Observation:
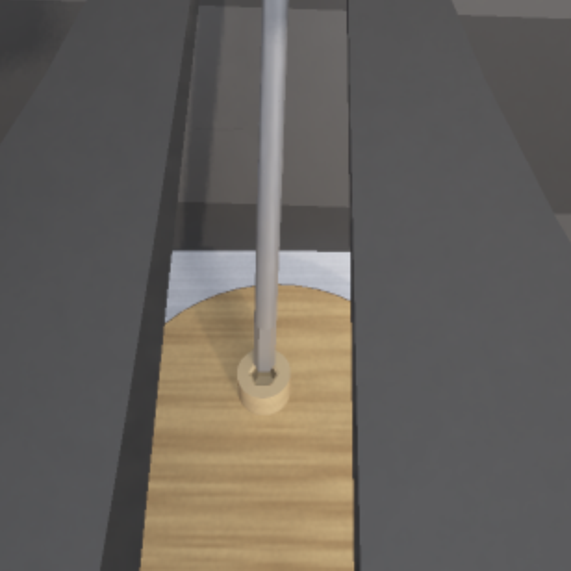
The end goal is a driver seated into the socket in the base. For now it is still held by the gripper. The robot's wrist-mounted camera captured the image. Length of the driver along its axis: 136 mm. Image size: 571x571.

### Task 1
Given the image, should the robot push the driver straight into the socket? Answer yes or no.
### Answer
No. Swing the driver's tail end 3.1 degrees left and 7.6 degrees to the near side, pivoting on its tip. Shift the driver 1.2 mm to the near side. Then guide it straight in.
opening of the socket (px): (263, 372)
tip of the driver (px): (264, 364)
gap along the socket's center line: 0.4 mm
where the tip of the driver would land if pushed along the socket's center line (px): (264, 365)
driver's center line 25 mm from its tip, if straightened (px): (259, 269)
